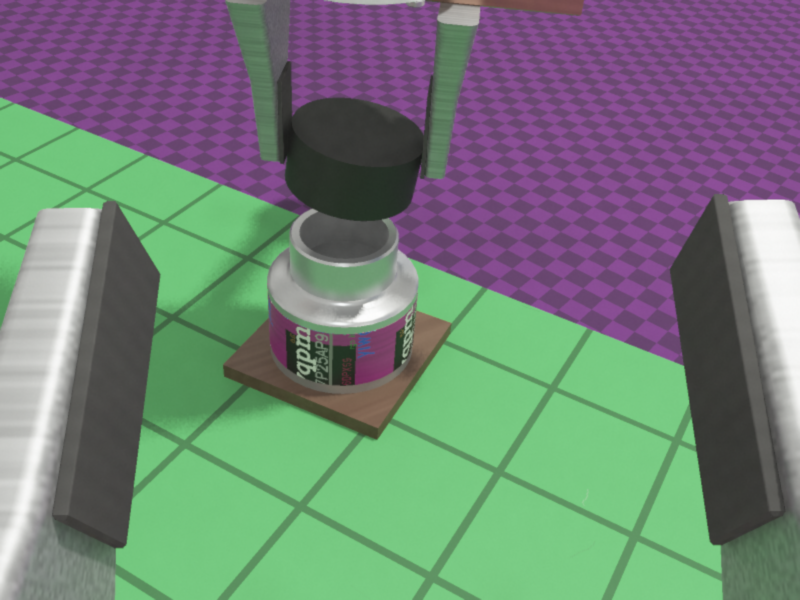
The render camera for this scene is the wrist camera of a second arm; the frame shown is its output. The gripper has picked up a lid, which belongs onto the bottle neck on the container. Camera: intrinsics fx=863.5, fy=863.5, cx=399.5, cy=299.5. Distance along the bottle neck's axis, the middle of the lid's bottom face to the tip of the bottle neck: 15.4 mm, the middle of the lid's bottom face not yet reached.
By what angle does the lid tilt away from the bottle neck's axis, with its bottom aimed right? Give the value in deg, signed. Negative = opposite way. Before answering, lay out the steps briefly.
Bottom at (349, 184)
20 mm back along its center line: (359, 130)
If it were straight, that would be at (350, 129)
The difference has a component of 8.6 px right
At about 3.17 px/mm, that's 8.6 / 3.17 = 2.7 mm
Its upper end leans asin(2.7 / 20) = 8° that way, so its bottom points left
So: -8

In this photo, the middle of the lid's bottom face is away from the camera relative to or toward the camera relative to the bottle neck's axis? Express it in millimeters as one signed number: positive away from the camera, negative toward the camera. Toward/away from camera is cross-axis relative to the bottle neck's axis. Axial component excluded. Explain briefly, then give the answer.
Bottom at (349, 184), bottle neck at (344, 232)
Gap along the axis ≈ 15.4 mm
Pushed straight on, it lands at (348, 222)
Its miss has a component of 9.5 px away from the camera
Scale that way ≈ 1.68 px/mm
Offset = 9.5 / 1.68 = 5.7 mm
So: +5.7

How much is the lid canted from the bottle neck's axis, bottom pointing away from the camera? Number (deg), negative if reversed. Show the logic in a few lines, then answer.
If it were straight, the lid would be seen about 58° from end-on
It's seen about 58° from end-on
Its upper end leans 58 - 58 = 0°
So: 0

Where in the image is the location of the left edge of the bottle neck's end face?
(291, 230)

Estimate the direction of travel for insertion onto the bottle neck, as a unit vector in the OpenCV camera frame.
[-0.06, 0.77, 0.63]

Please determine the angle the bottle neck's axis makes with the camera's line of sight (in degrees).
55°

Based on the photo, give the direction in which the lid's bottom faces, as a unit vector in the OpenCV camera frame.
[-0.19, 0.76, 0.62]
